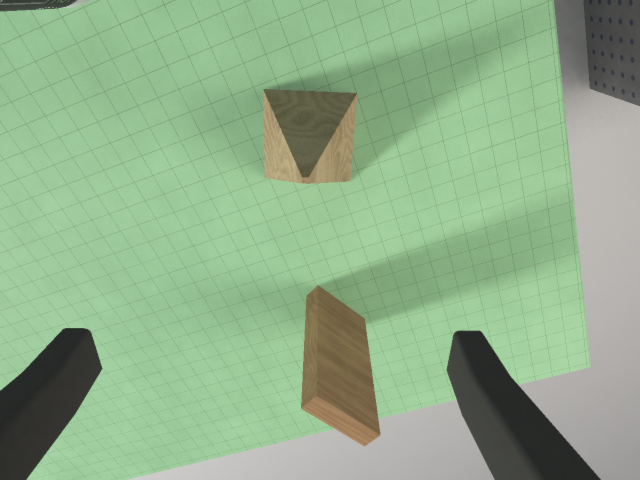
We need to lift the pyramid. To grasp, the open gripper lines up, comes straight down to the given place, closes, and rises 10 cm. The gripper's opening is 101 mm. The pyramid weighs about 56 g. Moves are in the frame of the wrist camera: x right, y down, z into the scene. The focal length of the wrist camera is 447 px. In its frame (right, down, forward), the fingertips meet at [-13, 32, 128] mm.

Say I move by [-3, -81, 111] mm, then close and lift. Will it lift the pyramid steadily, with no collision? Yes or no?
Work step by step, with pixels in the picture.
Open fingertips: [195, 148] and [384, 149]
Their height above the table: 55 mm
Way in: clear.
The fingers overlap it by 22 mm from their tips.
Width at the pads: 18 mm
Once gripped, the pads press on it about 20° from head-on.
Weight: about 56 g
Center of mass: [308, 146], 6 mm horizontally from the middle of where it's gripped
The pads can hold that.
Answer: Yes

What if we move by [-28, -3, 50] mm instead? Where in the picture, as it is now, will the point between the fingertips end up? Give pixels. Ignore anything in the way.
[216, 313]

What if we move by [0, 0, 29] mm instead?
[282, 330]

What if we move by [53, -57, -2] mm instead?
[458, 151]

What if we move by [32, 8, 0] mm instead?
[386, 379]
